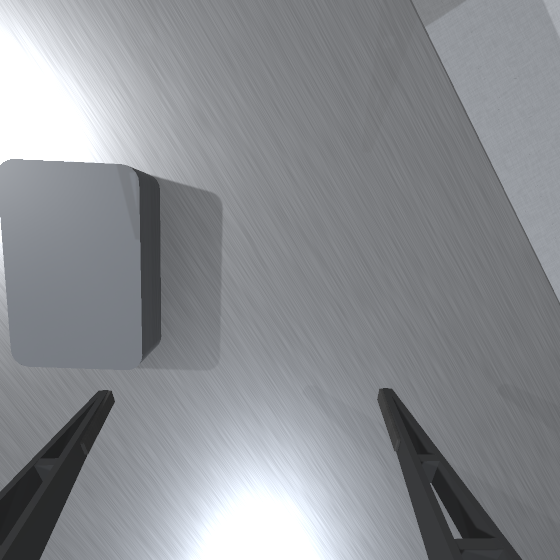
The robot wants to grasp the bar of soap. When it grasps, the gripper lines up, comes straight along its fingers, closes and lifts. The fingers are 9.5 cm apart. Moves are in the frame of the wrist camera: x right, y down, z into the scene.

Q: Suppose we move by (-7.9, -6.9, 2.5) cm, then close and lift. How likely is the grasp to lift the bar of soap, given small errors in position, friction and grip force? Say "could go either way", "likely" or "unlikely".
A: could go either way

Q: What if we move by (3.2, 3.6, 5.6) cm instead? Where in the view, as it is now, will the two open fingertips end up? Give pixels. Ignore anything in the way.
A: (227, 429) and (409, 428)

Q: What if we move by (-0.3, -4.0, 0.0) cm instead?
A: (104, 284) and (369, 283)

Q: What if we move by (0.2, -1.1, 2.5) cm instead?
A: (145, 350) and (364, 349)

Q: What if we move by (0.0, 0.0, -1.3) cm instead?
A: (93, 409) and (389, 407)

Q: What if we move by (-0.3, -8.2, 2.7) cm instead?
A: (135, 187) and (353, 188)
